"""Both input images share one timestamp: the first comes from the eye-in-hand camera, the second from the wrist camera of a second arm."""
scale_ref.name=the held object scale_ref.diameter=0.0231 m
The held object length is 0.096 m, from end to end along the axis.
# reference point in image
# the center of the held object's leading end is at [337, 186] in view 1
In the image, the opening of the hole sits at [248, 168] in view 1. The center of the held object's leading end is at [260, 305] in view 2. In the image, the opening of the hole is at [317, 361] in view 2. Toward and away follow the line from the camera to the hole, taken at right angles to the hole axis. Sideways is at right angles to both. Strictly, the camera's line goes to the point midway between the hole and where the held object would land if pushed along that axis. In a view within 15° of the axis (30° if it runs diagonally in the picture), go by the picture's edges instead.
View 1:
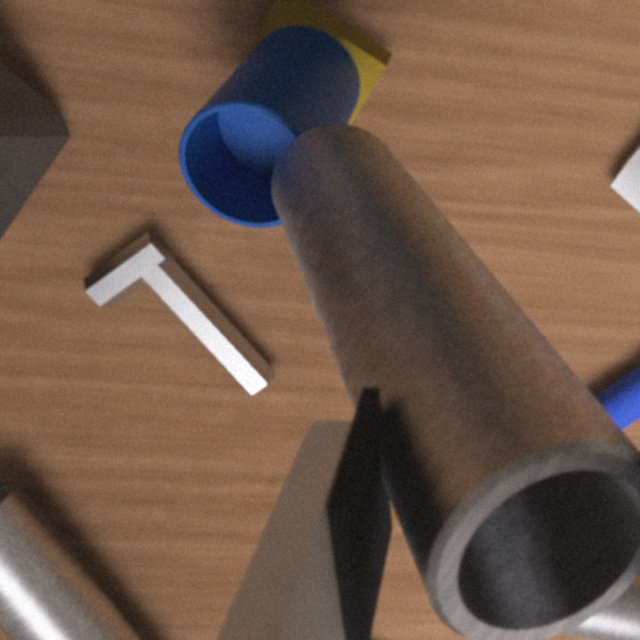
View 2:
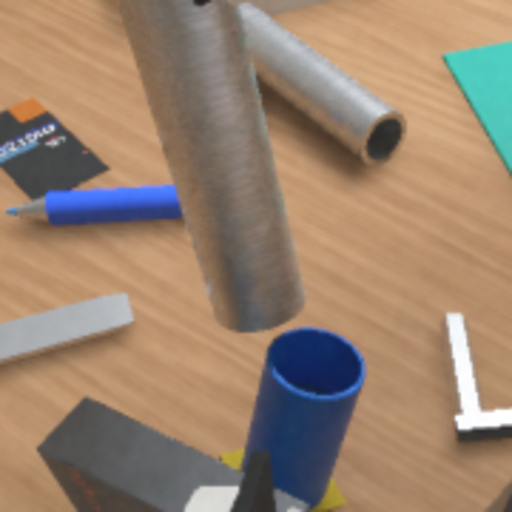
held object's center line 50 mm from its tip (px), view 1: [412, 313]
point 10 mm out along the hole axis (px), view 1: [232, 191]
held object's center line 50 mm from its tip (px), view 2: [209, 116]
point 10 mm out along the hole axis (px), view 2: [325, 333]
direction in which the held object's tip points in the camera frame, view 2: [0.08, 0.77, 0.63]
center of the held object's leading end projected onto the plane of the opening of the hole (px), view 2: [255, 328]
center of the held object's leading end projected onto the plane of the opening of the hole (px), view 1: [345, 168]
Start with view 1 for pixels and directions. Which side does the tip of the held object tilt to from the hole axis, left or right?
left
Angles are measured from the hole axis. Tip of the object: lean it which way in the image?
Right
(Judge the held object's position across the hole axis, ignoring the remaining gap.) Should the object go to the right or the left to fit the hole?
It should go to the left.
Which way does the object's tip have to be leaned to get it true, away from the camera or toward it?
Toward
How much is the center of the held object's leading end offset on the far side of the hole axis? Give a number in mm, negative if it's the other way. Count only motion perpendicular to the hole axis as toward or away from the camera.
-10.0
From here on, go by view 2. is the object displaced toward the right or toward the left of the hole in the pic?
toward the left
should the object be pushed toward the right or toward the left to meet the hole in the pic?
toward the right
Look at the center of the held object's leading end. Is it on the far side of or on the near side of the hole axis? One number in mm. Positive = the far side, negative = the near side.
+6.7
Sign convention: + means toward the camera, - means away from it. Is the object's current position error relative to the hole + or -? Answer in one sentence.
The error is -.
